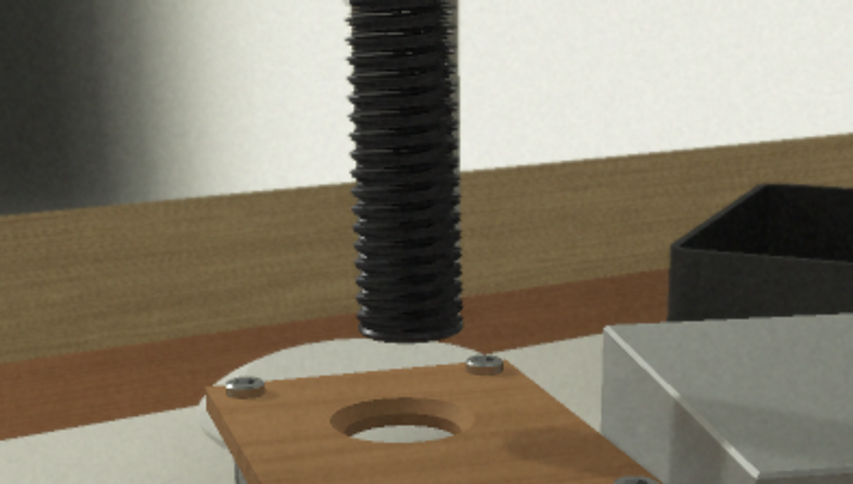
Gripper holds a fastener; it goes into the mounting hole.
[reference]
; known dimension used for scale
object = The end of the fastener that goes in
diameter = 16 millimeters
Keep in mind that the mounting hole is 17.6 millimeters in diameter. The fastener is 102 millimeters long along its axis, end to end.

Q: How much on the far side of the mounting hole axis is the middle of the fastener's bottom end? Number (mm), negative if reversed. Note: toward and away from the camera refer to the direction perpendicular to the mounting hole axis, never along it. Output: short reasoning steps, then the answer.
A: Tip at (410, 330), mounting hole at (402, 419)
Gap along the axis ≈ 13.4 mm
Pushed straight in, it lands at (412, 417)
Its miss has a component of 1.2 px away from the camera
Scale that way ≈ 2.08 px/mm
Offset = 1.2 / 2.08 = 0.6 mm
Answer: 0.6

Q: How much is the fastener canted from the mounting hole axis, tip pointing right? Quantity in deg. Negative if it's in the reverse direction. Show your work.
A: Tip at (410, 330)
30 mm back along its center line: (403, 120)
If it were straight, that would be at (407, 119)
The difference has a component of 3.5 px left
At about 7.21 px/mm, that's 3.5 / 7.21 = 0.5 mm
Its top leans asin(0.5 / 30) = 1° that way, so its tip points right
Answer: 1
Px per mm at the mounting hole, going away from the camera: 2.1
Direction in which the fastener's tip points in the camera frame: [0.02, 0.93, 0.38]
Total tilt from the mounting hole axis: 1°
